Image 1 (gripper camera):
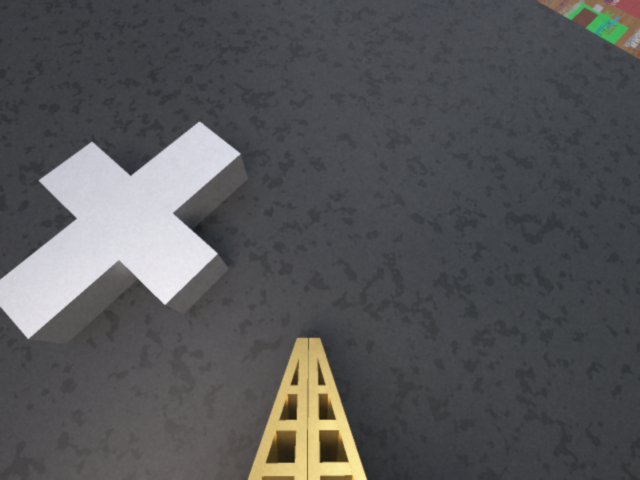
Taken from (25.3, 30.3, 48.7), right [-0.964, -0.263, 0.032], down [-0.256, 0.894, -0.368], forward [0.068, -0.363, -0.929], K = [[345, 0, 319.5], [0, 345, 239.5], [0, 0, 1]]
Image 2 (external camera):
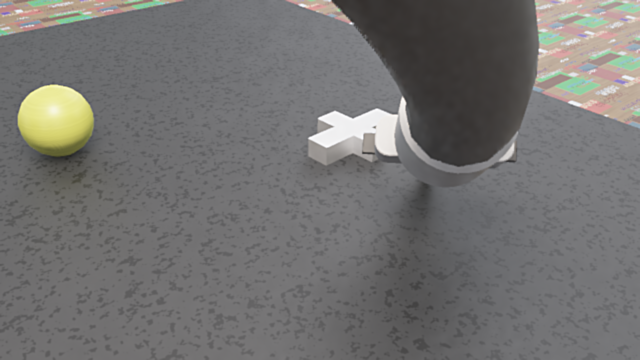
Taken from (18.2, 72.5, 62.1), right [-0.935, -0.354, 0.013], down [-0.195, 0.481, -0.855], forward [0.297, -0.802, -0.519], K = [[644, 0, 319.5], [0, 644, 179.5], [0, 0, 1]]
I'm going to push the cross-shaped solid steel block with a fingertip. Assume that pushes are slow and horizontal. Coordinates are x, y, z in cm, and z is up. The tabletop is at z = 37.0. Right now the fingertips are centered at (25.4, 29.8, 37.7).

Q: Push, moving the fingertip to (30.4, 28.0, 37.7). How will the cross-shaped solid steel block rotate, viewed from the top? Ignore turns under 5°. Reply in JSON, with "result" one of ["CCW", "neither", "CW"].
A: {"result": "neither"}

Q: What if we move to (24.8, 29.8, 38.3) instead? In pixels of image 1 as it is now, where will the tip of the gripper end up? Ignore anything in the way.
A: (328, 361)
